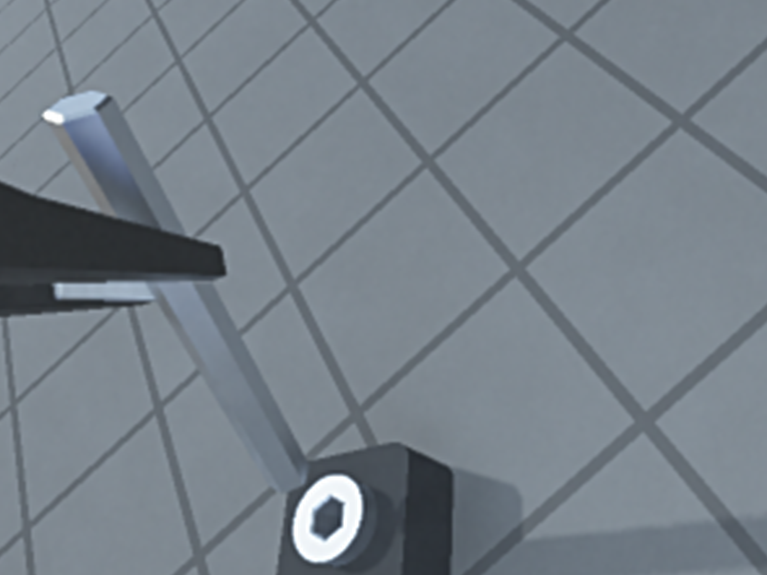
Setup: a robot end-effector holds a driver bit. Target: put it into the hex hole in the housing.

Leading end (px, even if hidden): (290, 477)
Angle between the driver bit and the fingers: 49.0 degrees
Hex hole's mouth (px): (327, 517)
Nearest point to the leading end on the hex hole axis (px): (288, 505)
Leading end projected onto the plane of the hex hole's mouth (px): (328, 490)
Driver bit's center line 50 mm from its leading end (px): (176, 277)
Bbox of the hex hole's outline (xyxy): [311, 497, 343, 538]
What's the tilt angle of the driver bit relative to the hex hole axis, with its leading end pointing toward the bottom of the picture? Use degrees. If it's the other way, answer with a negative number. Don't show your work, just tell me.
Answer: 25.3
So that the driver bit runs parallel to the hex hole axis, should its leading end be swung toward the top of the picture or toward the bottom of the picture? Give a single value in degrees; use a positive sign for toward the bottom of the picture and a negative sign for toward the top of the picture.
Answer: -25.3
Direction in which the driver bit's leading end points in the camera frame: [0.10, 0.75, 0.65]
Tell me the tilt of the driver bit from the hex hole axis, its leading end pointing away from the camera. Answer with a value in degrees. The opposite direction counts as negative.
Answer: 11.1
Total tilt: 27.5 degrees
